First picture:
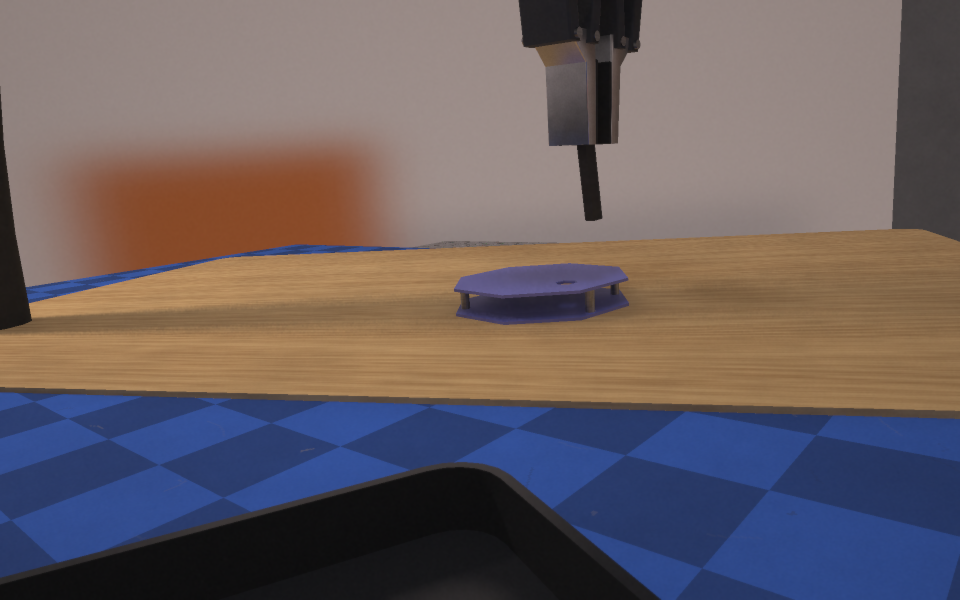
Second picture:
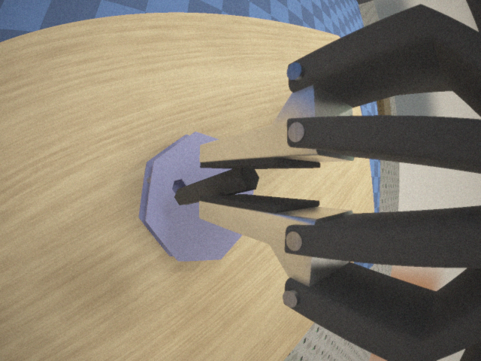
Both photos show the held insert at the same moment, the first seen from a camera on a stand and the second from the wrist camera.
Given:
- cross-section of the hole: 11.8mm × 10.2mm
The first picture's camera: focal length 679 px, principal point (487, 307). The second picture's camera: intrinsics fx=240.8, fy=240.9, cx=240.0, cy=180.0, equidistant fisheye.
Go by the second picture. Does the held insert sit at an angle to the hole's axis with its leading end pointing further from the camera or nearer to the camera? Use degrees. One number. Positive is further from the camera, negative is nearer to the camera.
4
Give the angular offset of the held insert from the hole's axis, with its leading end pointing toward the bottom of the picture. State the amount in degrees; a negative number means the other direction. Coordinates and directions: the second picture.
11
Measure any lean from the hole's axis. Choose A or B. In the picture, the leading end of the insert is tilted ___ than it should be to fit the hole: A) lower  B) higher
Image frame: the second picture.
A
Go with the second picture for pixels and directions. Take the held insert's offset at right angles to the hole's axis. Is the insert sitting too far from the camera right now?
No
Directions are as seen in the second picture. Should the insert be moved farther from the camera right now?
Yes
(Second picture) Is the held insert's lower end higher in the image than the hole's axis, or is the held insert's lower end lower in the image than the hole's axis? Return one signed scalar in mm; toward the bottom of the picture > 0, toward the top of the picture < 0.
5.7
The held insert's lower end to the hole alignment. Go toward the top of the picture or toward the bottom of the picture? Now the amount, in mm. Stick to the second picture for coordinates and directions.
Up, 5.7 mm
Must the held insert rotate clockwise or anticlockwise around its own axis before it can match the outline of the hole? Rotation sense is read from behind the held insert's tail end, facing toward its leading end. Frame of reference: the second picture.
Anticlockwise
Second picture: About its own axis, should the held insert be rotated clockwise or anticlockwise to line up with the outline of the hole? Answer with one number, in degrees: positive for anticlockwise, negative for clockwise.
13
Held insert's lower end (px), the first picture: (593, 218)
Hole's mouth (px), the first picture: (566, 282)
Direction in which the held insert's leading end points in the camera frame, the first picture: [0.16, 0.91, 0.37]
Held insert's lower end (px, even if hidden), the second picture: (182, 196)
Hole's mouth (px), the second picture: (179, 187)
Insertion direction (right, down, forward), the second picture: [-0.68, -0.01, 0.74]
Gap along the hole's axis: 33.6 mm
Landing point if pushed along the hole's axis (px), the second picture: (158, 193)
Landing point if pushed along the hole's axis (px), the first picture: (596, 282)
